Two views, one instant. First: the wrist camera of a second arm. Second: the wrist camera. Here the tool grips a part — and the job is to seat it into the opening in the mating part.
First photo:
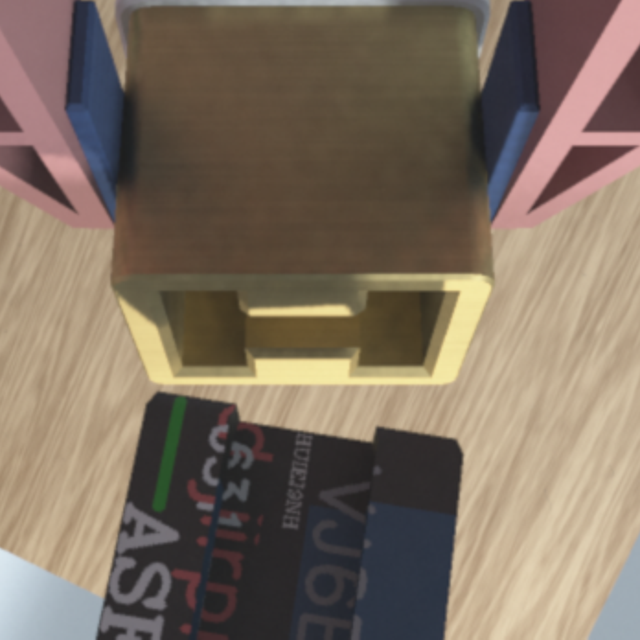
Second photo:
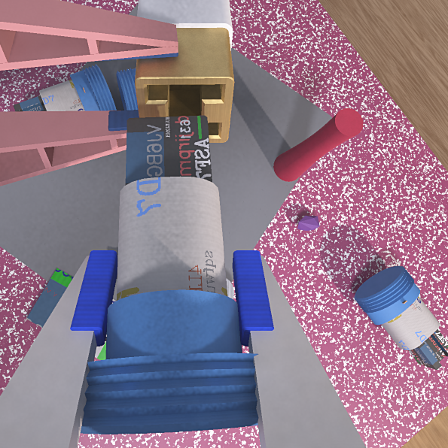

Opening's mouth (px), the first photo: [302, 338]
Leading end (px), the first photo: [306, 444]
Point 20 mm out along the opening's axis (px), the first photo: [302, 544]
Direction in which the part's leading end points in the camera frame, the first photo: [0.16, -0.90, 0.41]
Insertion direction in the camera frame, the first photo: [0.00, -0.90, 0.44]
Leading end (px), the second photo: [168, 137]
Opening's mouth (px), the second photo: [184, 113]
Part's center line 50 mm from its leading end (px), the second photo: [172, 275]
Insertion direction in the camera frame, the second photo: [-0.01, -0.81, 0.59]
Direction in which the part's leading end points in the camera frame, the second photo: [-0.05, -0.89, 0.46]
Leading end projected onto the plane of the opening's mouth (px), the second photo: [169, 113]
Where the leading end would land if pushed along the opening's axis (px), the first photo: [305, 320]
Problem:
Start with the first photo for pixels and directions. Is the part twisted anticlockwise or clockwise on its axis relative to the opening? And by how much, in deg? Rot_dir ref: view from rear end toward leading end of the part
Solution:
0°
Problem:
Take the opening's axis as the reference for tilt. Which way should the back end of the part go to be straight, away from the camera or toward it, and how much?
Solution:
Toward the camera, 2 degrees.
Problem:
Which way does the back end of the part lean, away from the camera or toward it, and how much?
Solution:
Away from the camera, 2 degrees.
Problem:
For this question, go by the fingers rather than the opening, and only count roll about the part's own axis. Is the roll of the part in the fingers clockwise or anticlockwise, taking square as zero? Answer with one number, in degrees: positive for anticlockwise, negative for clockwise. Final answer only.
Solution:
0
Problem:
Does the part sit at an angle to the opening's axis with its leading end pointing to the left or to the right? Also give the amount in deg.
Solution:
Right, 9°
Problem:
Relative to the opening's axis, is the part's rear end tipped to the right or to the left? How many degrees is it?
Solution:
Left, 9°
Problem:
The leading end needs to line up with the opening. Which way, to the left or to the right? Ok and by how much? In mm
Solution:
0 mm
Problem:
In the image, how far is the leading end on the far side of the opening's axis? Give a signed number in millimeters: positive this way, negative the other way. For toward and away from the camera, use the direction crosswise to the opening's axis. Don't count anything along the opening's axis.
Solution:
-6
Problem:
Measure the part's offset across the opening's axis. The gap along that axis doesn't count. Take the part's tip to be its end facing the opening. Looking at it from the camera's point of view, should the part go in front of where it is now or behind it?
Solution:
behind
